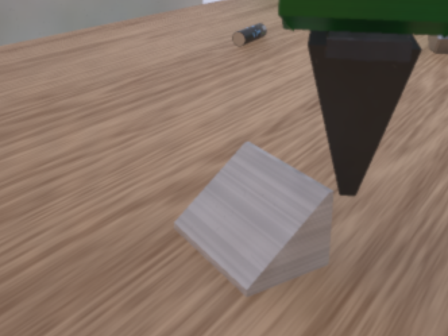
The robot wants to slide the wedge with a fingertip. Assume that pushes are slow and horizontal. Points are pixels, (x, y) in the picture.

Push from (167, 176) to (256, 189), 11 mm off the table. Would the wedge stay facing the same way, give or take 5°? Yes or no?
No
